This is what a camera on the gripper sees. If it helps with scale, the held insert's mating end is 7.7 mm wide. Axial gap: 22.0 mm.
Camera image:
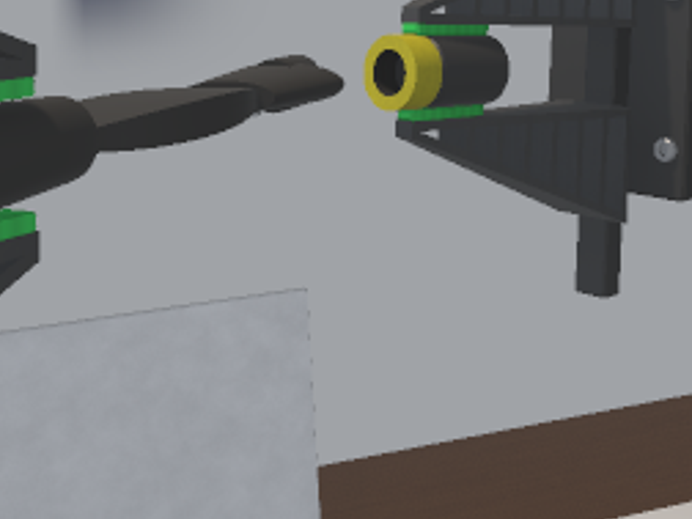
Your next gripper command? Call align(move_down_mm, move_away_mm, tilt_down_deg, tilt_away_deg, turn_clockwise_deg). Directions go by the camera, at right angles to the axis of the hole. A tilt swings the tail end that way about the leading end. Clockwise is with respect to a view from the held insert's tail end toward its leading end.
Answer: align(-0.5, 4.6, -5, 26, 0)
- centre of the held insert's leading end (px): (298, 79)
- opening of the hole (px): (389, 72)
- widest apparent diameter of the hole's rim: 47 px
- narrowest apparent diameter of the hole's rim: 33 px
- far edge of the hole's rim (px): (372, 73)
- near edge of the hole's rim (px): (405, 72)
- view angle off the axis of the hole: 47.6°
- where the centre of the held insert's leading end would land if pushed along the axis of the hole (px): (408, 75)
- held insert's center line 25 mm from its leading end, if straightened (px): (140, 86)
